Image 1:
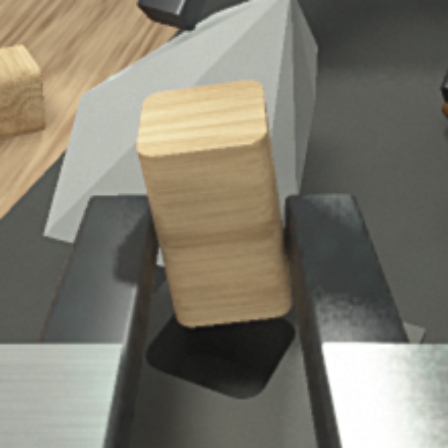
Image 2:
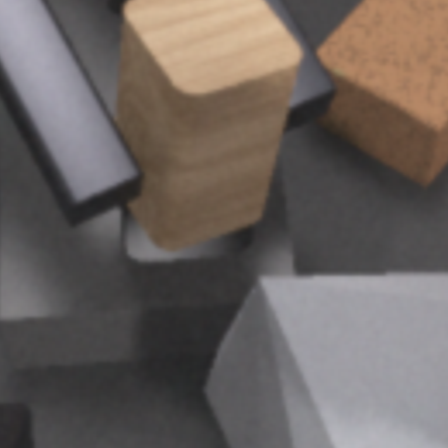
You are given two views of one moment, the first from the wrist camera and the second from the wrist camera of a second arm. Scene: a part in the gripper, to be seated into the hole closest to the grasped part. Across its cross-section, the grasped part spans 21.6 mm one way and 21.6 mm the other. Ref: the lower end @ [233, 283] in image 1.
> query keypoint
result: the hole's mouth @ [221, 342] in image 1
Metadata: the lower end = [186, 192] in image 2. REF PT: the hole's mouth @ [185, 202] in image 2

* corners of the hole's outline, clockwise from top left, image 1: [193, 288], [302, 324], [254, 406], [136, 362]
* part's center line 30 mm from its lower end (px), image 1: [208, 152]
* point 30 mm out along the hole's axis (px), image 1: [226, 215]
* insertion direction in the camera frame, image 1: [-0.02, 0.85, 0.52]
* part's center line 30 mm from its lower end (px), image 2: [207, 67]
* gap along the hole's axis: 11 mm
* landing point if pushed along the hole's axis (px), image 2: [188, 225]
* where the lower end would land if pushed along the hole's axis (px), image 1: [231, 326]
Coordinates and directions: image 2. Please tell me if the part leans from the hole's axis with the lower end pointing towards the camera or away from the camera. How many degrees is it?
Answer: towards, 5.3 degrees
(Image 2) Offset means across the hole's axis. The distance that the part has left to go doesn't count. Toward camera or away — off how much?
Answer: 5 mm toward the camera.
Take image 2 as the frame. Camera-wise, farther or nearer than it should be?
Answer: Nearer
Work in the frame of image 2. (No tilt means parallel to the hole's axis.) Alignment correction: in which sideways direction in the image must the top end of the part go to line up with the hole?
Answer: Left
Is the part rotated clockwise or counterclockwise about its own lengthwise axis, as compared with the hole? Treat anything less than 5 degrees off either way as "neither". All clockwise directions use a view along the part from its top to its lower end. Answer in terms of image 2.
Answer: counterclockwise
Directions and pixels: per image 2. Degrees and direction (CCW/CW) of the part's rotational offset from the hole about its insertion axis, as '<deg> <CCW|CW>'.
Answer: 25.2 CCW
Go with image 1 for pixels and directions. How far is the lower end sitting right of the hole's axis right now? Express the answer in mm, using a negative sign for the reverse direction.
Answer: 2
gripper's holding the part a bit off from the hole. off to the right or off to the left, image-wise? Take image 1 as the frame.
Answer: to the right
